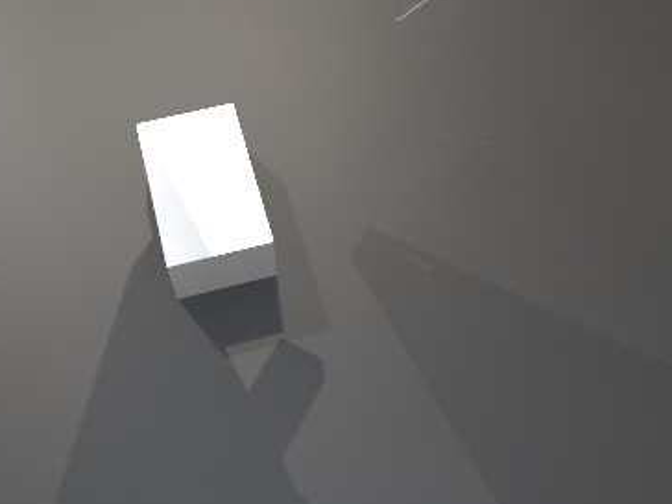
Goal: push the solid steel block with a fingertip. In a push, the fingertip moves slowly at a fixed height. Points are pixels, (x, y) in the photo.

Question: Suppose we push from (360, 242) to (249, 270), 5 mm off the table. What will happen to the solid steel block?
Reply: It slides, and turns clockwise by about 20° (seen from above).
